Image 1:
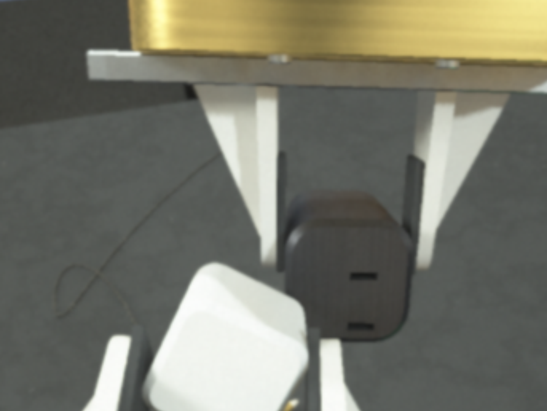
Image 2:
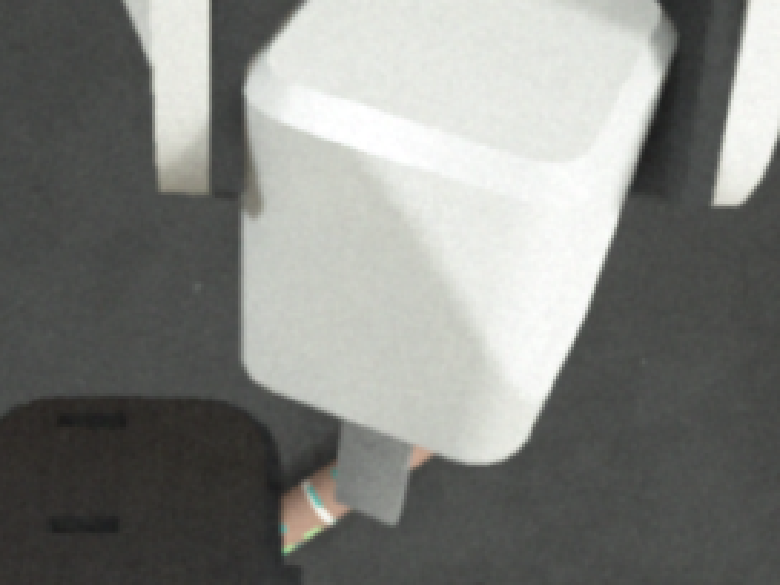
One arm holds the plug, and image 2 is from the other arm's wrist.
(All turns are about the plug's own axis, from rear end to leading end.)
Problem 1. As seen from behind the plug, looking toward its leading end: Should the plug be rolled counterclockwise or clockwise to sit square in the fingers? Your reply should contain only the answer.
Counterclockwise

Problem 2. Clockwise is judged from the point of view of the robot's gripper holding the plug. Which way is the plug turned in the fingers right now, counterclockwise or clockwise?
Clockwise

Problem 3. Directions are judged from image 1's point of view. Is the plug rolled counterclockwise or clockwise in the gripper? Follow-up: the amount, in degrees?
Clockwise, 26 degrees
